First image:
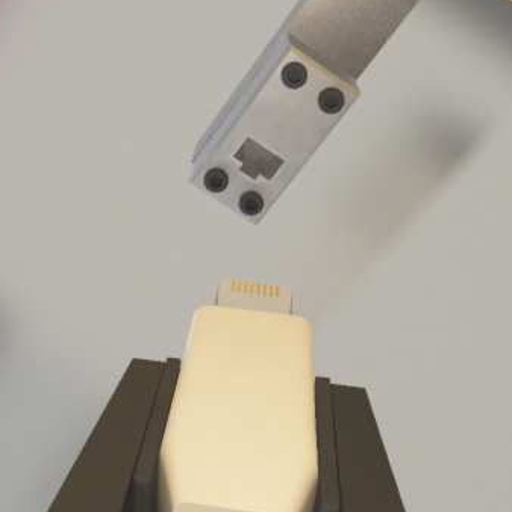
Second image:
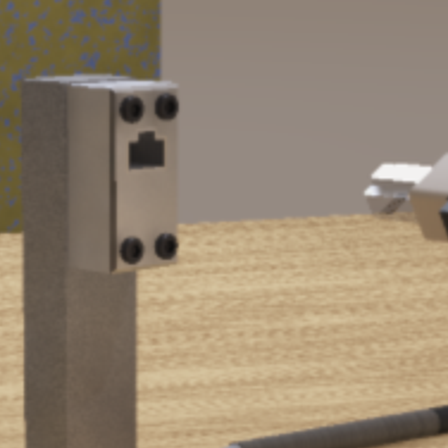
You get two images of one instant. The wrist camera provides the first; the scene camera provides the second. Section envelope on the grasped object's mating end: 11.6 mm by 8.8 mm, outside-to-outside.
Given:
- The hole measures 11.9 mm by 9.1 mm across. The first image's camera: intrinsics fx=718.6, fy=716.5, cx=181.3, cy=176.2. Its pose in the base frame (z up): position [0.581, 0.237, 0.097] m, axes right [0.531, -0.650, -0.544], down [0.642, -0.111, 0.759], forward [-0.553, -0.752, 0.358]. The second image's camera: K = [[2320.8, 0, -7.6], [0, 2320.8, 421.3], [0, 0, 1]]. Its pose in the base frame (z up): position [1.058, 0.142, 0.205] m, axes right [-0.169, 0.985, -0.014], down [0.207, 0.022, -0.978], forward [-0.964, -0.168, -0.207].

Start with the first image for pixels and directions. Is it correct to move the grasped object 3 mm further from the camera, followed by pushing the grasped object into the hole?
No. Roll the grasped object 30 deg clockwise, as seen from its back end. Then make that move, and guide it straight in.
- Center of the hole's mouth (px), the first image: [258, 158]
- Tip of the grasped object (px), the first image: [254, 299]
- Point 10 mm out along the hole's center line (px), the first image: [258, 172]
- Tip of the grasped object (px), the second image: [383, 190]
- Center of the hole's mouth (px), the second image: [146, 154]
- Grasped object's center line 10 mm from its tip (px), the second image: [418, 194]
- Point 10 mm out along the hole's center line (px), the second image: [173, 157]
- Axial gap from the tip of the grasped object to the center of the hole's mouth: 78 mm
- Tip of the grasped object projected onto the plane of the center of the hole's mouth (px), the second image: [151, 165]
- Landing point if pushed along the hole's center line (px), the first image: [260, 146]
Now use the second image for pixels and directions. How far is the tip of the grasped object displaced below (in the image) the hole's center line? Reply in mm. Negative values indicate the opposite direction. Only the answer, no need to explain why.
3
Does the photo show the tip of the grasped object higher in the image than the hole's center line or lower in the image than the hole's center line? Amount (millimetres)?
Lower, 3 mm
